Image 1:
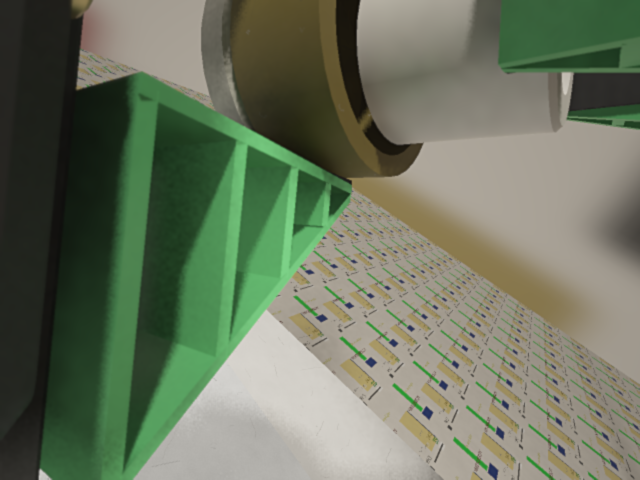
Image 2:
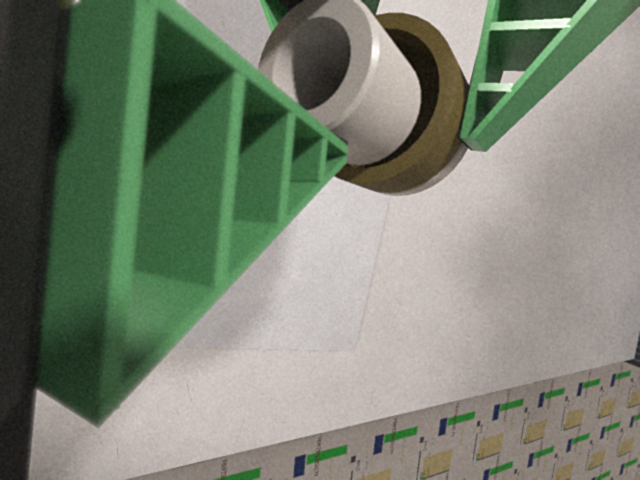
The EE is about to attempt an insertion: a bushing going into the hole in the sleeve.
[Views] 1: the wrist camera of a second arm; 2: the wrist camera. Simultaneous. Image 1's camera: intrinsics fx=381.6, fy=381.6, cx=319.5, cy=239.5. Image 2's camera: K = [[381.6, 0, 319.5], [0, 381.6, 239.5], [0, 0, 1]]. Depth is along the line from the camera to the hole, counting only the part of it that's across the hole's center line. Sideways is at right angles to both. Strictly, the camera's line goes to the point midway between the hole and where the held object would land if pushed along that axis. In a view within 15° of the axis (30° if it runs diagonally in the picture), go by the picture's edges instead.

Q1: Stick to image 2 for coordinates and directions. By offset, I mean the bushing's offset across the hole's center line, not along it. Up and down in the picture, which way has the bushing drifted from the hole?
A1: Down
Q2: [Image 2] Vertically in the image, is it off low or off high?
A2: Low
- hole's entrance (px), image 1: x=391, y=52
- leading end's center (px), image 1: x=398, y=61
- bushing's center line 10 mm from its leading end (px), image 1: x=461, y=48
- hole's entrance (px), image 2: x=369, y=99
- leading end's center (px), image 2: x=364, y=108
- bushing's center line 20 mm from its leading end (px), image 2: x=319, y=72
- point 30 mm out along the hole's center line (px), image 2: x=294, y=35
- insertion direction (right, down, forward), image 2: [0.53, 0.04, 0.85]
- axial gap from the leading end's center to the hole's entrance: 0.2 mm
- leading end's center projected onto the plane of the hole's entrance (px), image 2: x=365, y=108
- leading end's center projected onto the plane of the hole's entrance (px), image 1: x=397, y=61
